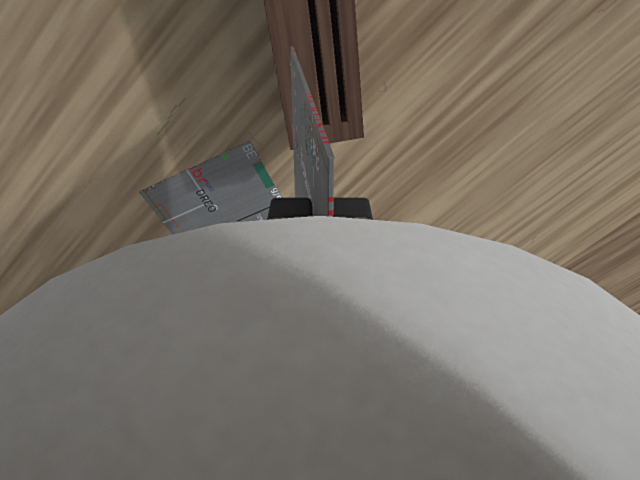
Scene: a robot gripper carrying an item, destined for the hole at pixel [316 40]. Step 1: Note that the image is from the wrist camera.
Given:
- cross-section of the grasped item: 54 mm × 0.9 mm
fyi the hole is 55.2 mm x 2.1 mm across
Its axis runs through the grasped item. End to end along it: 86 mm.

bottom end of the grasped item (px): (294, 134)
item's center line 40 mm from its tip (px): (305, 188)
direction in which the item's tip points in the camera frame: [-0.12, -0.53, 0.84]
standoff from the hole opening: 6.7 mm
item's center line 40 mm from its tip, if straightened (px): (308, 199)
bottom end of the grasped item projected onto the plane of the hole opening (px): (292, 126)
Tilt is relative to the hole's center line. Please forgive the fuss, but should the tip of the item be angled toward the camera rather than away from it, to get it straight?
Yes
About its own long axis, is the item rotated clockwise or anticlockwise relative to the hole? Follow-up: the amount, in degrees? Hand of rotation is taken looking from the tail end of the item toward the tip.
clockwise, 7°
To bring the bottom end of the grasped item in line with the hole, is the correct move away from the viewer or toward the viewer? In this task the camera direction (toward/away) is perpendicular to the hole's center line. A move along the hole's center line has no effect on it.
toward
